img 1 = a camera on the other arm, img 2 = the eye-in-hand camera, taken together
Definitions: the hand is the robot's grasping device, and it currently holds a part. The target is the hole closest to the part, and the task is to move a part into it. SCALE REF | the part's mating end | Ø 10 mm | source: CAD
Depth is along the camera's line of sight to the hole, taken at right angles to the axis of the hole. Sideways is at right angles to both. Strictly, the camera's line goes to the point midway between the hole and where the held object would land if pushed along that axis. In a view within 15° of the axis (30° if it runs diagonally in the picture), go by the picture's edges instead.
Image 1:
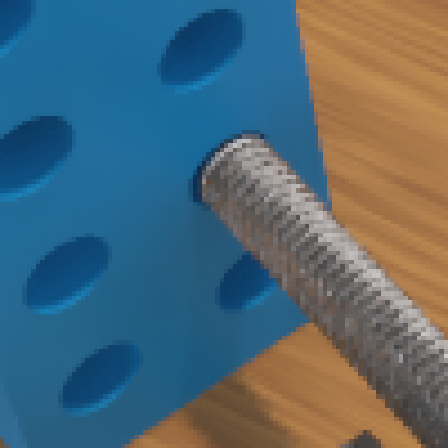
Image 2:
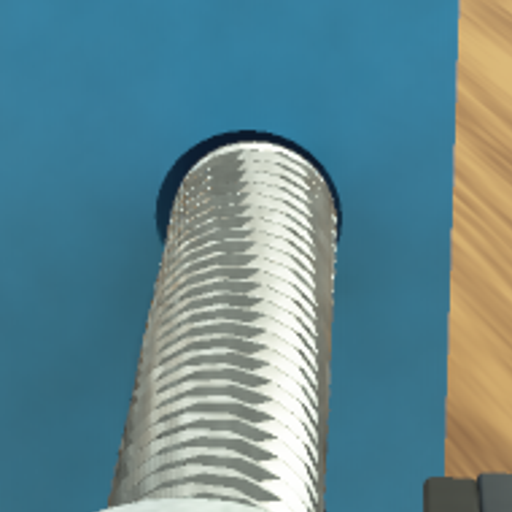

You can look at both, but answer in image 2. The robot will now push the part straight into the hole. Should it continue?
Yes. It's lined up and straight, so guide it straight in.
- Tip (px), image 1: (233,168)
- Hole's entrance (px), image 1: (230,170)
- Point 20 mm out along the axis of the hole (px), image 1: (330,281)
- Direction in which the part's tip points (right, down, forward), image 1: [-0.62, -0.56, 0.55]
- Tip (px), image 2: (254,215)
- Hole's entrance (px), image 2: (248,218)
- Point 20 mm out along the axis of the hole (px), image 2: (228,365)
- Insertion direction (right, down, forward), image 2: [0.01, -0.33, 0.94]
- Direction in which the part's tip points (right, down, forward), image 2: [0.01, -0.33, 0.94]
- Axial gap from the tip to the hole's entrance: 0.1 mm
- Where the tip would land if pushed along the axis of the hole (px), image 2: (254,214)
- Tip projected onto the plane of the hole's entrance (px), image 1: (232,167)
